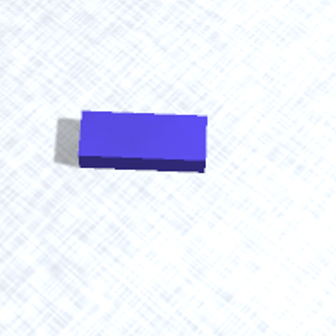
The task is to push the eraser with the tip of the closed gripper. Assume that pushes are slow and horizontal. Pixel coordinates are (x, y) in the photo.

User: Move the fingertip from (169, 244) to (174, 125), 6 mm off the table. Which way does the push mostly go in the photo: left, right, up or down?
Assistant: up

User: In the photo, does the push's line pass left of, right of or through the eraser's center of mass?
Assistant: Right of it

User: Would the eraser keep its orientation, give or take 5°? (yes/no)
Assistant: no
